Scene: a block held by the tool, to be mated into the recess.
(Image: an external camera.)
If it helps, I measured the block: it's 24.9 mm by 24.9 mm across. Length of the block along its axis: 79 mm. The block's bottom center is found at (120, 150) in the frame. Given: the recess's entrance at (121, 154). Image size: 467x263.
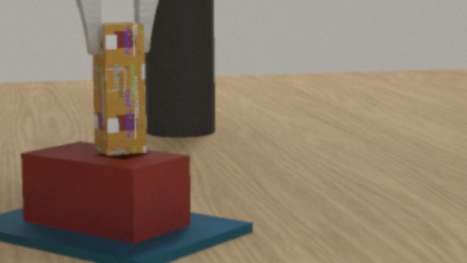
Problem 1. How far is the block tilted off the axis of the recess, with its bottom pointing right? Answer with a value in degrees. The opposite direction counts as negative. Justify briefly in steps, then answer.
Bottom at (120, 150)
50 mm back along its center line: (118, 71)
If it were straight, that would be at (118, 71)
The difference has a component of 0.0 px left
At about 1.62 px/mm, that's 0.0 / 1.62 = 0.0 mm
Its top leans asin(0.0 / 50) = 0° that way
=> 0

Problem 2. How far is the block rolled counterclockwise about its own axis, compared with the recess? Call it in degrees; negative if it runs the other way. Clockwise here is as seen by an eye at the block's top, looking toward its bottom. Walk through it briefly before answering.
Across its bottom, its midline runs from (101, 152) to (138, 149)
Matched to the recess, that would run from (107, 153) to (132, 148)
So it's rolled about 29° clockwise
=> -29

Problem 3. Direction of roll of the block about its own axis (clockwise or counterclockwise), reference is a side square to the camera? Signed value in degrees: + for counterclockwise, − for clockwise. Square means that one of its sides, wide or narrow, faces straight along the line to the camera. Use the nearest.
20

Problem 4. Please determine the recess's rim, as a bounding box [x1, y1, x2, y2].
[92, 149, 151, 159]

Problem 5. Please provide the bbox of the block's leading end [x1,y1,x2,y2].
[95, 146, 145, 155]

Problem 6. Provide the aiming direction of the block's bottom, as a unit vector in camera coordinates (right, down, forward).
[0.02, 0.99, 0.14]

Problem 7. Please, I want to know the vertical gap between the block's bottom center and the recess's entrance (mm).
2.2 mm

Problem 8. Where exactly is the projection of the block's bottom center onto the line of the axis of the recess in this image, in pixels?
(121, 151)

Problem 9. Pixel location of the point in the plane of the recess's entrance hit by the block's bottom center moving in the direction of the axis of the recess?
(120, 154)
